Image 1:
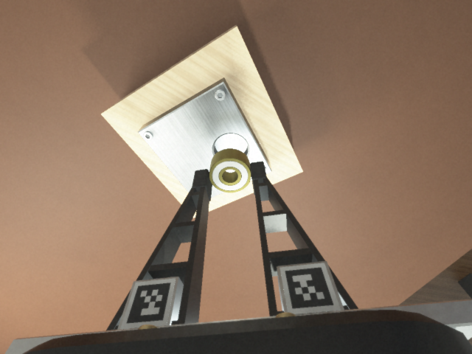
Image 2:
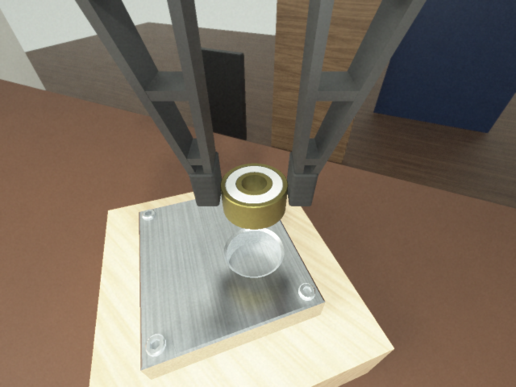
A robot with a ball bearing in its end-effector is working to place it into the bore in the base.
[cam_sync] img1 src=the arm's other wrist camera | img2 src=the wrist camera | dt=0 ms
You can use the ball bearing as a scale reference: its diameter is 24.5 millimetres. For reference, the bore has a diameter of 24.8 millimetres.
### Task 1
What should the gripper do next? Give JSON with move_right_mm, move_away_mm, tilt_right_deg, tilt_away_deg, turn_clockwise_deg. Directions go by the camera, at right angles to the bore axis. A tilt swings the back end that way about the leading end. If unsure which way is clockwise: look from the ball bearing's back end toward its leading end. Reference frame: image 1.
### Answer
{"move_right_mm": 0.2, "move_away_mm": 3.0, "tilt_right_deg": 0, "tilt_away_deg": 0, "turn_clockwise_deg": 0}
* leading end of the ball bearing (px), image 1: [230, 165]
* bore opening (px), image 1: [231, 150]
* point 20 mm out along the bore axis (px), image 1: [230, 165]
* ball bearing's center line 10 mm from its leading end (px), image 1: [230, 174]
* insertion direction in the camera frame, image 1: [-0.01, -0.56, 0.83]
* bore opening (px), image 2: [254, 250]
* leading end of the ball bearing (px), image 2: [254, 205]
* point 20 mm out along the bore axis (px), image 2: [253, 220]
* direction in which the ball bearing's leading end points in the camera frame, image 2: [0.00, 0.73, 0.68]
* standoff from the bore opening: 26 mm
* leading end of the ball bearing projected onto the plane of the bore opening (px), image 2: [255, 244]
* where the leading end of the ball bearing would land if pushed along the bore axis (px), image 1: [230, 146]
